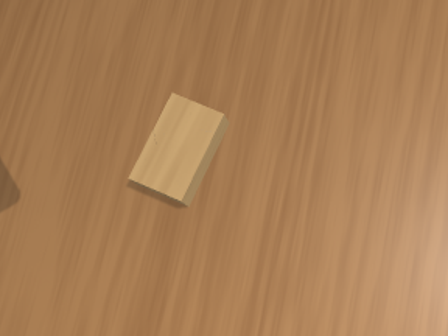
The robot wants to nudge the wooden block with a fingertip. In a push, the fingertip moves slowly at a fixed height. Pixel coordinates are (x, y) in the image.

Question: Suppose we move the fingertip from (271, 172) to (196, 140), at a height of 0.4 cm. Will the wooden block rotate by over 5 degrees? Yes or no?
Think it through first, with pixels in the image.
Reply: In the image, it goes mostly left.
The center of mass is at (180, 149).
The push's line passes above the center of mass.
Pushing left, above the center of mass, turns it counterclockwise.
Answer: Yes
